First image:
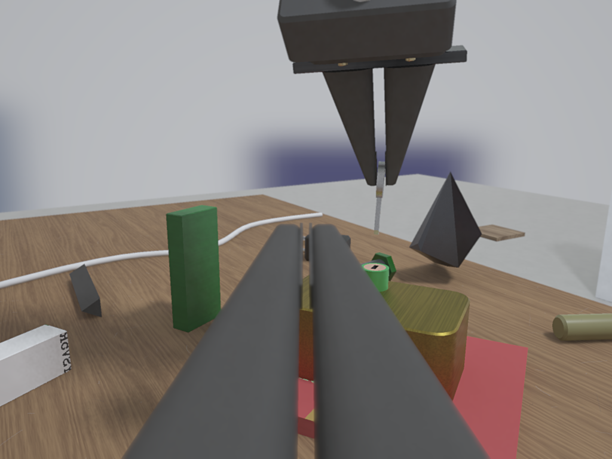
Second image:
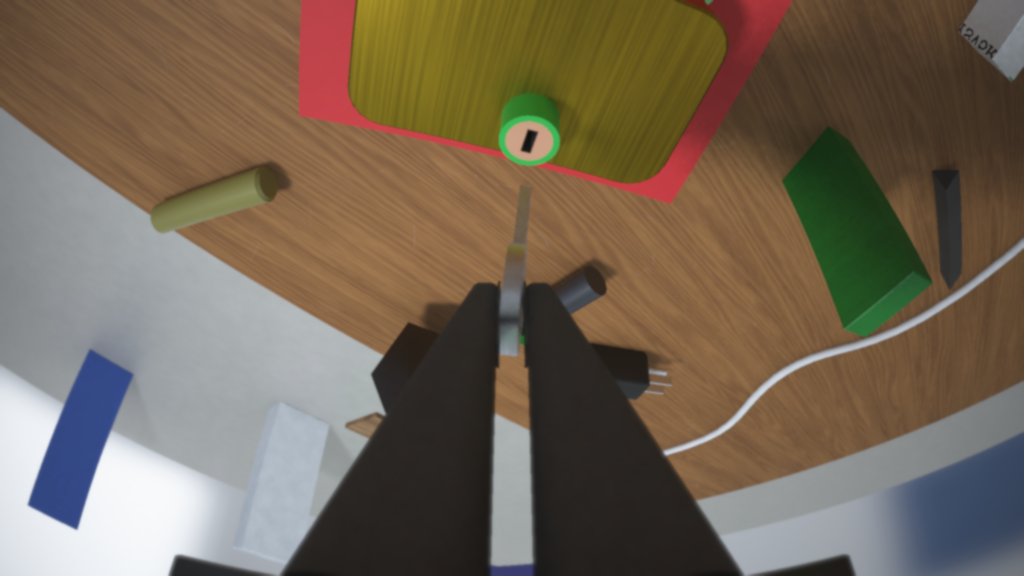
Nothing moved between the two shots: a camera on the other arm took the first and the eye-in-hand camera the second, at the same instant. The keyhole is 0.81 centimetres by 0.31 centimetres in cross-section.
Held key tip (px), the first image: x=376, y=234
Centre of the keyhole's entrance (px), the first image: x=374, y=267
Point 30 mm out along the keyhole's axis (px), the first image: x=376, y=220
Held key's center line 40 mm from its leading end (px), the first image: x=381, y=168
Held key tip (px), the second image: x=526, y=188
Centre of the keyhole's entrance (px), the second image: x=529, y=141
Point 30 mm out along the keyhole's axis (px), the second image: x=525, y=210
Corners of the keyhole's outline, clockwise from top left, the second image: x=527, y=128, x=538, y=131, x=530, y=153, x=520, y=150
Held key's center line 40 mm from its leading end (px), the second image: x=510, y=327
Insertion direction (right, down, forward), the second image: [0.06, -0.77, 0.63]
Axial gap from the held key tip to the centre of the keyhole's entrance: 21 mm
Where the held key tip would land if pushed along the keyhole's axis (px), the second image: x=529, y=141
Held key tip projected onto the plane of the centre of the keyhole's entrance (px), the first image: x=374, y=267

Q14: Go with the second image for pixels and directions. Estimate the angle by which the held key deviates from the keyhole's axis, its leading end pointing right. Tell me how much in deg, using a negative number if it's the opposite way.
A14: 2

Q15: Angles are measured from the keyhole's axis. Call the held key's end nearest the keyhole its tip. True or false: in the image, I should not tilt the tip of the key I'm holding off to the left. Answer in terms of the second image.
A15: False

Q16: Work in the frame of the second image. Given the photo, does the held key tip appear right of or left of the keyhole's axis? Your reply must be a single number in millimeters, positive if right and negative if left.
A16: 0

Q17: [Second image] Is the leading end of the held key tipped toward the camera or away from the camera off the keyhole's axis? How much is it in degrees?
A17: Toward, 7°

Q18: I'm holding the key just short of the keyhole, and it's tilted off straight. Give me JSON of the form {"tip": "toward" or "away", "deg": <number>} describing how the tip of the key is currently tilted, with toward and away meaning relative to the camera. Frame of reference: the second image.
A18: {"tip": "toward", "deg": 7}

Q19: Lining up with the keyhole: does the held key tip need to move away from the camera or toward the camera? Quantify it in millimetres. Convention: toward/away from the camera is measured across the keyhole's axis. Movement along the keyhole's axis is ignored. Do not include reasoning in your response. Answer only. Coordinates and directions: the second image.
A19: 0 mm

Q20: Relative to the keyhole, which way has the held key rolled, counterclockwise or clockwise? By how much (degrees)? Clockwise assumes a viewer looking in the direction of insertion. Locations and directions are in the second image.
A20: Counterclockwise, 15°

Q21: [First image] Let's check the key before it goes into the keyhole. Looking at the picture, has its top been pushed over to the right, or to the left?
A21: Right

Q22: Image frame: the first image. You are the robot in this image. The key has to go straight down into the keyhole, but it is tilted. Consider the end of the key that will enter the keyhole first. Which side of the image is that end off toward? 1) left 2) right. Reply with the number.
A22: 1
